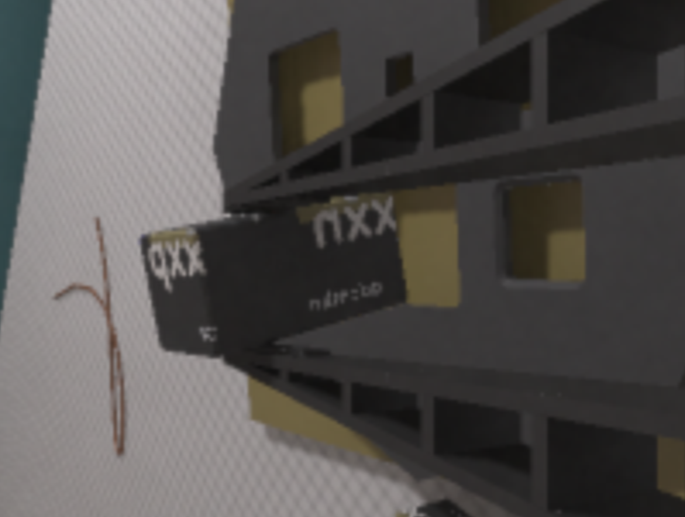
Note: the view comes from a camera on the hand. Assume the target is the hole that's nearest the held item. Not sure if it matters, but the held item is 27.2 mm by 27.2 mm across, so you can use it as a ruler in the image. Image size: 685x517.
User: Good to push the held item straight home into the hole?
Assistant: Not yet. Swing the held item's back end 8° toward the top of the picture, pivoting on its tip. Move the held item 0.5 mm toward the top of the picture and 6.6 mm to the far side. Then guide it straight in.
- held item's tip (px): (364, 247)
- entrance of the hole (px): (537, 233)
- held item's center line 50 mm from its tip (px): (187, 291)
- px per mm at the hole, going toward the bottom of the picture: 3.4
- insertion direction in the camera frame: [0.86, -0.08, 0.50]
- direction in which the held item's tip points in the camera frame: [0.85, -0.21, 0.48]
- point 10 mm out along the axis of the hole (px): (514, 234)
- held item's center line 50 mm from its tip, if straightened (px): (184, 261)
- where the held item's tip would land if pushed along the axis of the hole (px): (556, 233)
